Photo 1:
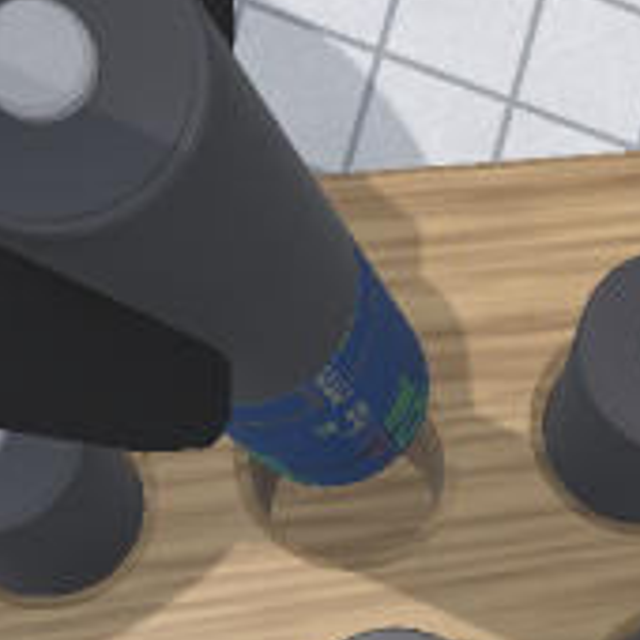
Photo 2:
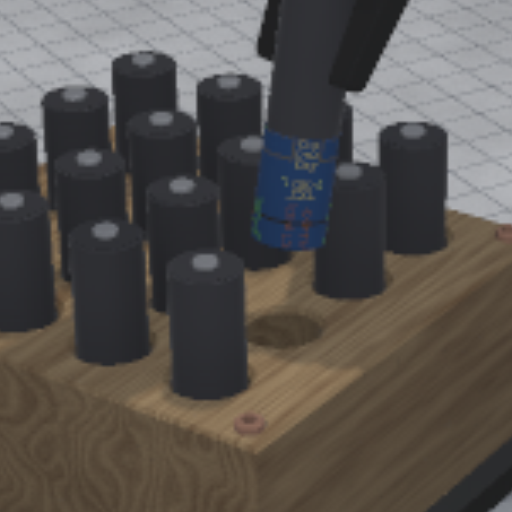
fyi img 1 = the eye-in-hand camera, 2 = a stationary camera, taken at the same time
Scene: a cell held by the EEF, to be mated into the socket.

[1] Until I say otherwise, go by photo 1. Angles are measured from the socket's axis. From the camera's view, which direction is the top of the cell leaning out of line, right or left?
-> Left
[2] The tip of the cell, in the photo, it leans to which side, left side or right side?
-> right
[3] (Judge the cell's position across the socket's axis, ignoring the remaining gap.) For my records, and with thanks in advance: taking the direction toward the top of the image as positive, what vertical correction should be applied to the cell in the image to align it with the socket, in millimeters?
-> -1.1 mm
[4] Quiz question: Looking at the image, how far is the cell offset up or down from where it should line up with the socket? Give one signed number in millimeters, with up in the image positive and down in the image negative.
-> +1.1 mm
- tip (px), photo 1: (327, 385)
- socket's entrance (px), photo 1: (347, 460)
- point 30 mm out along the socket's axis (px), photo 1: (335, 360)
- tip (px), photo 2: (287, 238)
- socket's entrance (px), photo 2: (282, 326)
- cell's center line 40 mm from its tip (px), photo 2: (315, 36)
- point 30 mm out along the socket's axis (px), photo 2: (279, 187)
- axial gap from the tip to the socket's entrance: 19.2 mm
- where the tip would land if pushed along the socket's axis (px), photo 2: (289, 326)
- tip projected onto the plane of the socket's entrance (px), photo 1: (336, 446)
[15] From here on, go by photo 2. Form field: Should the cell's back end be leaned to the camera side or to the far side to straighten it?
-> The back end should be leaned 8° to the camera side.
